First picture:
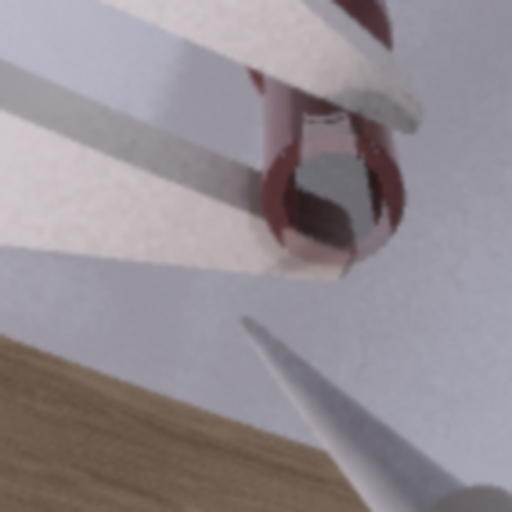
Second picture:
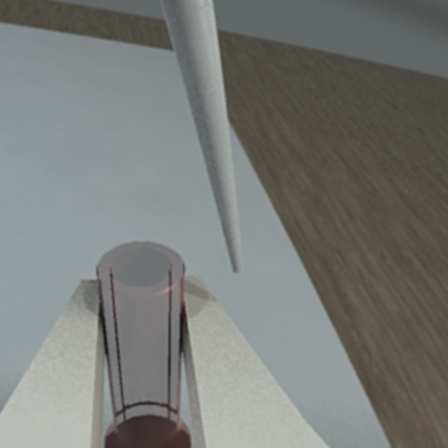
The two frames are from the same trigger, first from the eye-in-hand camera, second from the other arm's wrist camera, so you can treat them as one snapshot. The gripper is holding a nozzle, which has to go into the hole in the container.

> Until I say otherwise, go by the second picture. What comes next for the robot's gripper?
Swing the nozzle's back end 12 deg right and 18 deg closer to the camera, pivoting on its tip. Shift the nozzle 19 mm left and 1 mm farther from the camera. Then guide it straight in.
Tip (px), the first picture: x=246, y=323
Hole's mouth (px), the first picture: x=333, y=200
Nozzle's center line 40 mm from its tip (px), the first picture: x=392, y=475
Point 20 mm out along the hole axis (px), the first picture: x=341, y=268
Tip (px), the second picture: x=238, y=270
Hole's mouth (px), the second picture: x=140, y=266
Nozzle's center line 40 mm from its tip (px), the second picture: x=199, y=61
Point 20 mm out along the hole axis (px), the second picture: x=137, y=177
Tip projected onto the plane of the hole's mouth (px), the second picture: x=237, y=272
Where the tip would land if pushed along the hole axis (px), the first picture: x=246, y=321
